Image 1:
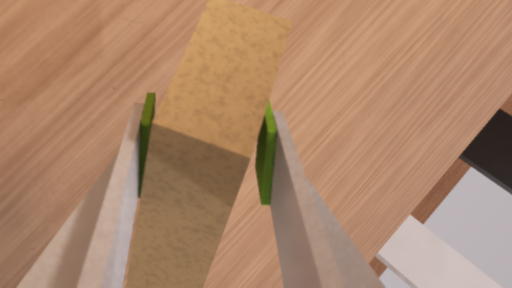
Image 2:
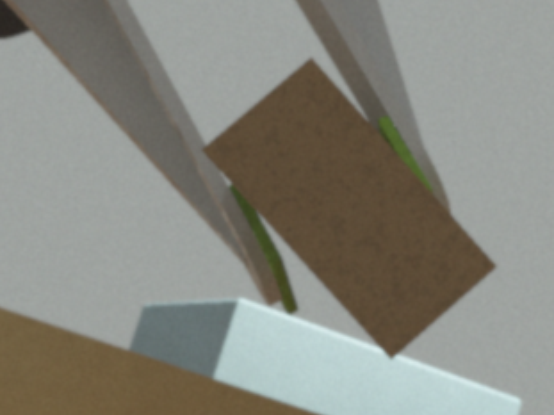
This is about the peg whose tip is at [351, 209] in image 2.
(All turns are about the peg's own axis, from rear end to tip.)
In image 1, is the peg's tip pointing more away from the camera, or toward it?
Away
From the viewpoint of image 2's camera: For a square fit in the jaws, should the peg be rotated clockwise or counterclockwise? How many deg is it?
16° clockwise
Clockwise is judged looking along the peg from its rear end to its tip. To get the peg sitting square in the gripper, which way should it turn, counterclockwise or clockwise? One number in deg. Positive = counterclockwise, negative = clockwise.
16
